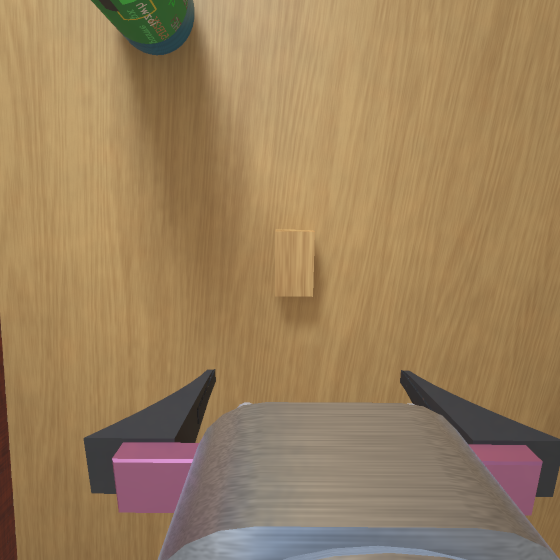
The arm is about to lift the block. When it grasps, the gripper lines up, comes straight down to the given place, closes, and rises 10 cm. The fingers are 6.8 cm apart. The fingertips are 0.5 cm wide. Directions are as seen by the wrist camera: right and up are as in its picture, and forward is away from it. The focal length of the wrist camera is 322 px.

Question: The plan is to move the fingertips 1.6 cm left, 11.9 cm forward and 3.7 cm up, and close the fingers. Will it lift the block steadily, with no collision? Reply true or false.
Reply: true

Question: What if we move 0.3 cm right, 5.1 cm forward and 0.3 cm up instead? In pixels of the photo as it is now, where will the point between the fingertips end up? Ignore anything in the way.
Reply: [305, 341]
